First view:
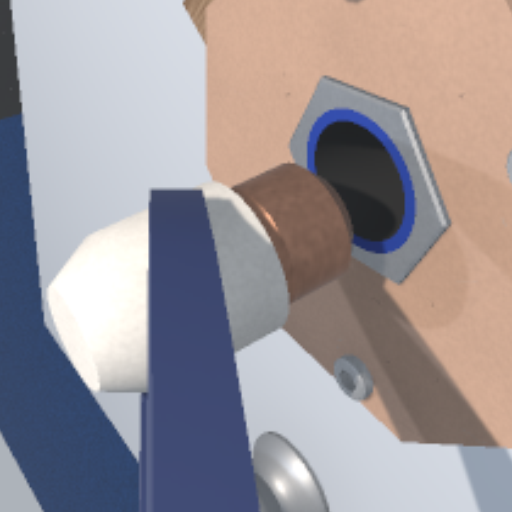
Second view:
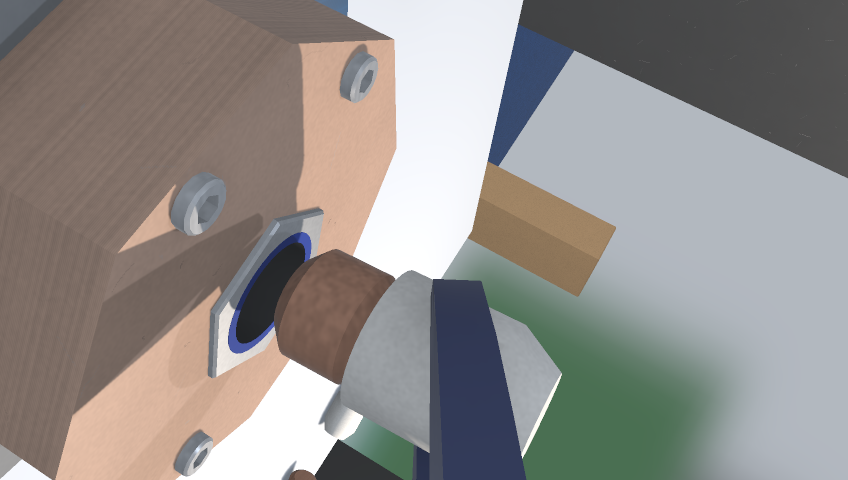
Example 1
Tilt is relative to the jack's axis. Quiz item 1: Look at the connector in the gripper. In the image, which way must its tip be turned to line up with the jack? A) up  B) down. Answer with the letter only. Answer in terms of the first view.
B

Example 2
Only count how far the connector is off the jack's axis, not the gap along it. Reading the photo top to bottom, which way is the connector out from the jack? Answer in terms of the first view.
Toward the bottom

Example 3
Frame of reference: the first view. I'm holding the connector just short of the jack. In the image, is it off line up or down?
down

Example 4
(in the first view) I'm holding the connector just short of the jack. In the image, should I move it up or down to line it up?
up

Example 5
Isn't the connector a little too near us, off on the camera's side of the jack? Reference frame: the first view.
No

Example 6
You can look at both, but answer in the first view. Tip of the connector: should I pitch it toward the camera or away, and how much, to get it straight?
Away, 4°

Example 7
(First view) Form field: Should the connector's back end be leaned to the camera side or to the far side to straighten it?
The back end should be leaned 4° to the camera side.
